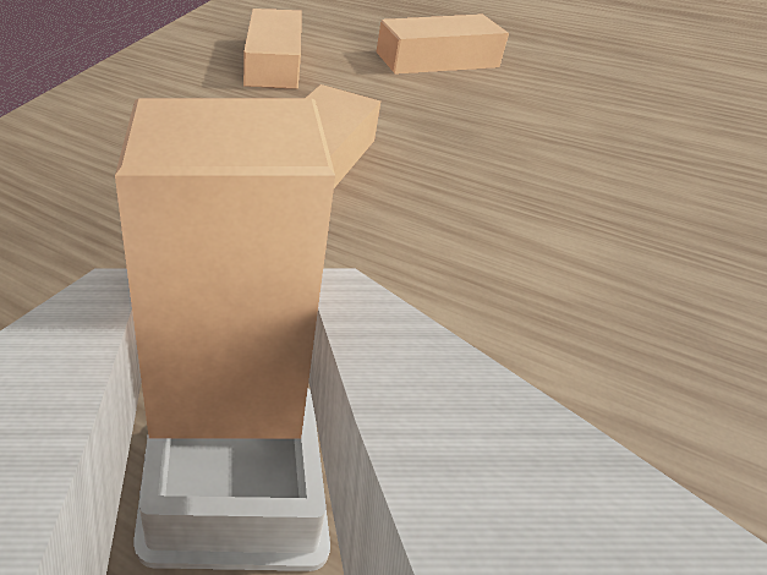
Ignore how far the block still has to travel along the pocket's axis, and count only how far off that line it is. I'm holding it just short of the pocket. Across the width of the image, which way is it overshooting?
To the left.
